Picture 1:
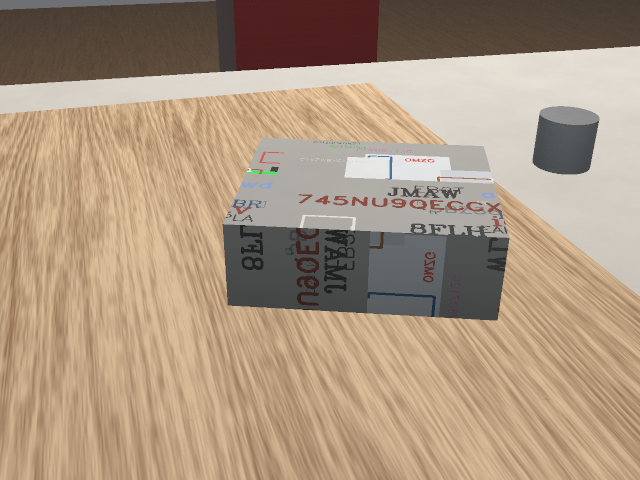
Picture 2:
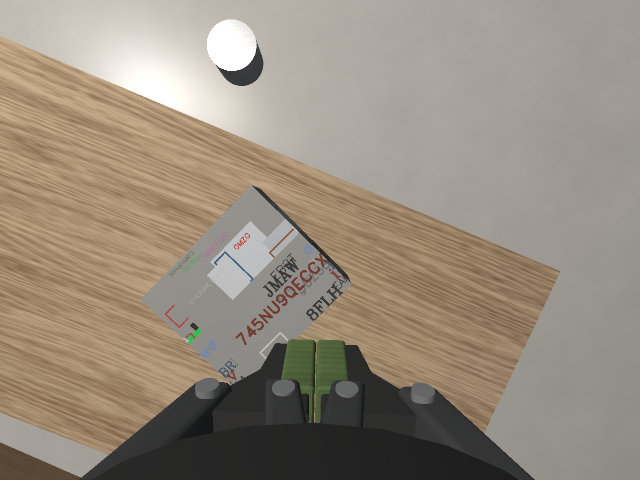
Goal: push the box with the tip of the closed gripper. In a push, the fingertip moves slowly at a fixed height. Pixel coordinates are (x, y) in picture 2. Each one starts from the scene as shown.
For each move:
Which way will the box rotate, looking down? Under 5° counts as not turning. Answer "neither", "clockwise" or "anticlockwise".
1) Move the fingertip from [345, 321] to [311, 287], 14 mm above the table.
anticlockwise
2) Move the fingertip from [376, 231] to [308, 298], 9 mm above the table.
clockwise
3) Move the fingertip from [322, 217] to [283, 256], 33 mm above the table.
neither
